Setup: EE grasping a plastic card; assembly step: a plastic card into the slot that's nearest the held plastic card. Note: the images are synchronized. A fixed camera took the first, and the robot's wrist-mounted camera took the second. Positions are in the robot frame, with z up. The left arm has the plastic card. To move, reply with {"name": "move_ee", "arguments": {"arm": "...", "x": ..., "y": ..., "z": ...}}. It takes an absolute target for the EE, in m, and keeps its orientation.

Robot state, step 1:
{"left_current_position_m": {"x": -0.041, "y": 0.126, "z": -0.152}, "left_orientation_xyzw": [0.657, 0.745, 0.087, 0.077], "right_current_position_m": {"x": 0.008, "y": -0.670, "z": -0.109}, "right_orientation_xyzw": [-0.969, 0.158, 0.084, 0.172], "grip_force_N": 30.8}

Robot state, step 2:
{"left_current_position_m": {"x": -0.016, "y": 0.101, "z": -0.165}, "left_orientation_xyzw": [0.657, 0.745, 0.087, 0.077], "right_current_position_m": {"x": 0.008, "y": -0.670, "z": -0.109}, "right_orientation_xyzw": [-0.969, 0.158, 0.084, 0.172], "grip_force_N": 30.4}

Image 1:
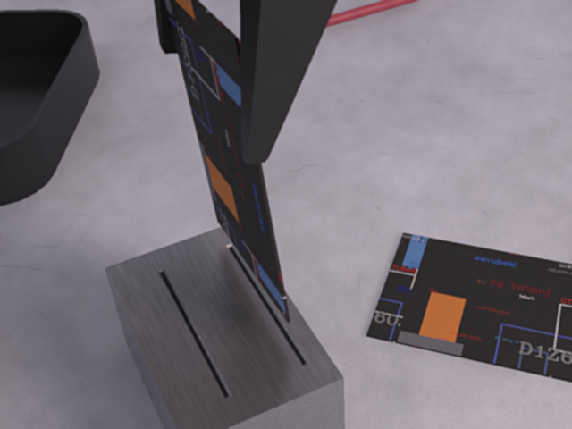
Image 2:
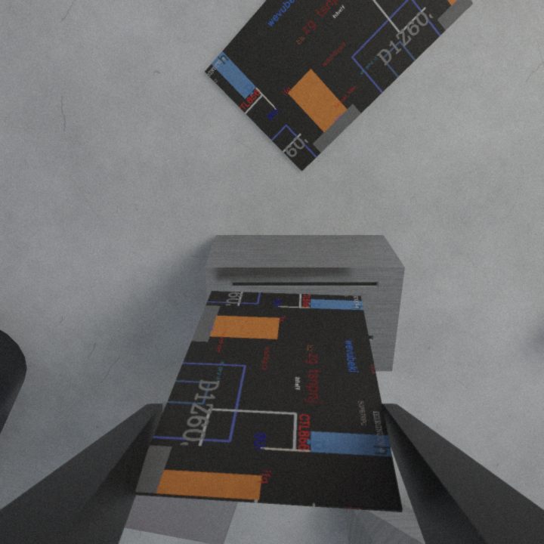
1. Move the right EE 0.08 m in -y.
{"name": "move_ee", "arguments": {"arm": "right", "x": 0.008, "y": -0.750, "z": -0.109}}
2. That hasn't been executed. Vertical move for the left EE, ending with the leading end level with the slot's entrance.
{"name": "move_ee", "arguments": {"arm": "left", "x": -0.016, "y": 0.101, "z": -0.172}}
